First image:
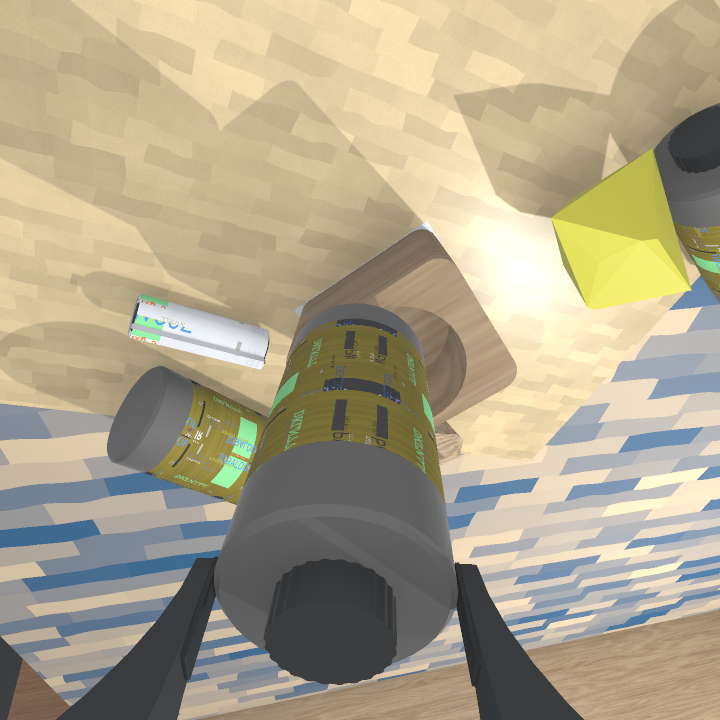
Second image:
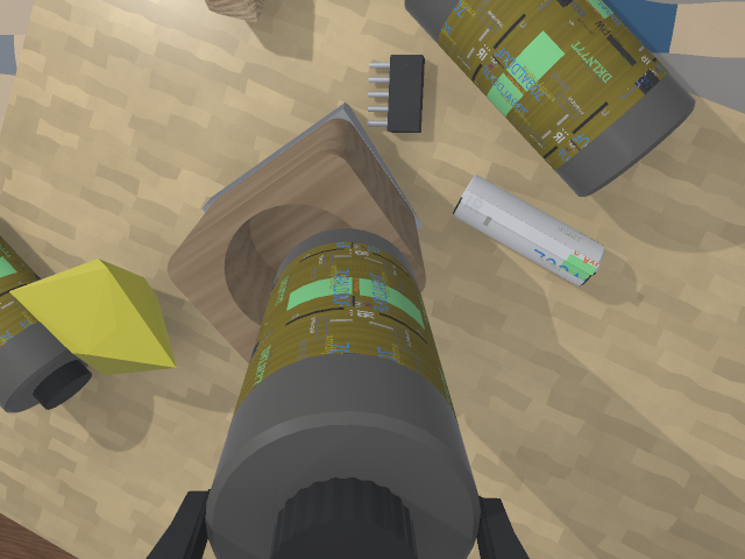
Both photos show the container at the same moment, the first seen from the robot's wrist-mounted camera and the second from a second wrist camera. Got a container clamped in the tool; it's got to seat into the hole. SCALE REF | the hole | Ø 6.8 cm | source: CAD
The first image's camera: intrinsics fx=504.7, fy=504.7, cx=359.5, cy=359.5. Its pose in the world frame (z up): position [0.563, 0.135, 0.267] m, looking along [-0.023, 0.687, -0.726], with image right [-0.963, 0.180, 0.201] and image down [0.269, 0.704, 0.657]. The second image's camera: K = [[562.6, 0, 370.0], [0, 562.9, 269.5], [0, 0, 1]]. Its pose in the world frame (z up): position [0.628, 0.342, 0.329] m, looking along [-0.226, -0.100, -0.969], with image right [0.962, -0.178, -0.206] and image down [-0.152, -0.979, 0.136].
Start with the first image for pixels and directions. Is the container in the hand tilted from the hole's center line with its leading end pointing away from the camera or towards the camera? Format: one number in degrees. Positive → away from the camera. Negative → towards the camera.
-3
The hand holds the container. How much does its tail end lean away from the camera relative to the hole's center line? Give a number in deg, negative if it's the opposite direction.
+3
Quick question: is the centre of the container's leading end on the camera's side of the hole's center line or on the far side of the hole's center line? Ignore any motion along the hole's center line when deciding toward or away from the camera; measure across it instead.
camera's side
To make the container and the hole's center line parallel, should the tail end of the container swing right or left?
right
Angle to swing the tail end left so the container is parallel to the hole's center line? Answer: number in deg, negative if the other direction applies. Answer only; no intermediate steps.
-3
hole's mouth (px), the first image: (400, 369)
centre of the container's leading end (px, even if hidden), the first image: (357, 363)
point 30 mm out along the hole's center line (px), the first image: (404, 397)
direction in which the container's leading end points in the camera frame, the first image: [0.04, -0.47, 0.88]
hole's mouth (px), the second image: (298, 274)
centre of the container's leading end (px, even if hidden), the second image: (346, 295)
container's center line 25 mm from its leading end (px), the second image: (345, 321)
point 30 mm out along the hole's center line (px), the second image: (290, 307)
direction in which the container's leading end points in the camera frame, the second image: [-0.04, -0.38, 0.93]
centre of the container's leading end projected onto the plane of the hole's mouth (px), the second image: (346, 288)
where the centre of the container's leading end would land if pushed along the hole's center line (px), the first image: (357, 357)
